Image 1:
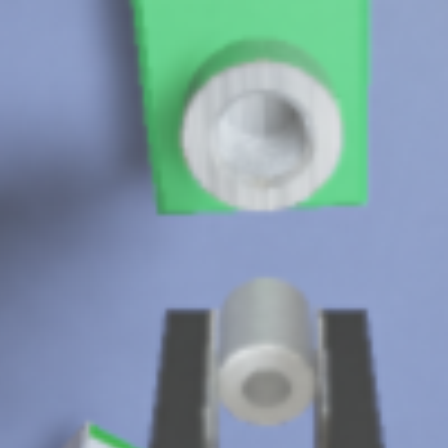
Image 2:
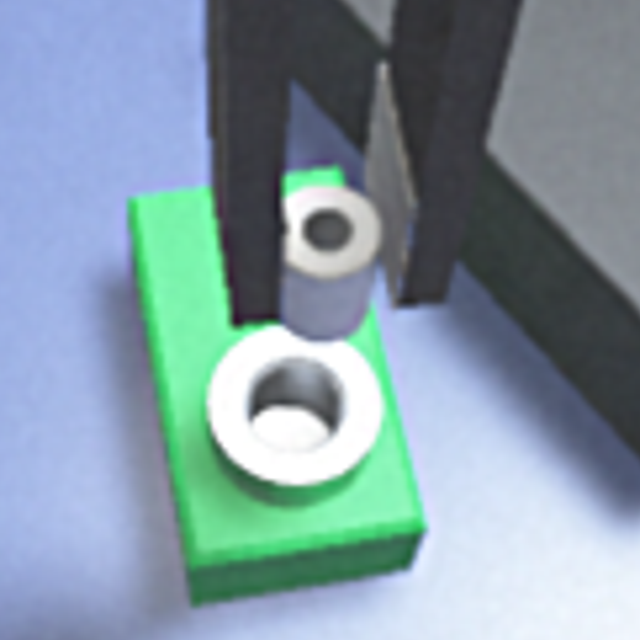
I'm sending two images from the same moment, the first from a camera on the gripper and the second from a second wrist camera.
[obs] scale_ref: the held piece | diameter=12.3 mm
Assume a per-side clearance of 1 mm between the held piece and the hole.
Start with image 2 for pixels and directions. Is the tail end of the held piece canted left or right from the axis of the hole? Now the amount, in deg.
2 deg left
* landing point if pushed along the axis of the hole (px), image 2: (298, 443)
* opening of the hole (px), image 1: (262, 140)
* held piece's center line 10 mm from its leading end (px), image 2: (324, 258)
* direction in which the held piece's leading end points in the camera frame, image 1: [0.00, -0.61, 0.80]
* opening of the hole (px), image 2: (295, 402)
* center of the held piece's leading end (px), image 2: (319, 302)
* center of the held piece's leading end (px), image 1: (266, 317)
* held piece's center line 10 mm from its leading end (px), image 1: (266, 360)
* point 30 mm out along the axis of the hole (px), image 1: (268, 233)
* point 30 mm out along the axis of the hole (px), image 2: (309, 300)
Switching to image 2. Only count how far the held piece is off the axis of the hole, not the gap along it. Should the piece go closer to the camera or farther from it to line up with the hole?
Farther
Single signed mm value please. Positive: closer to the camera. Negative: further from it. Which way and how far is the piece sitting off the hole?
6.5
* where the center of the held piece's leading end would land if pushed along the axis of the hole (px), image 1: (259, 178)
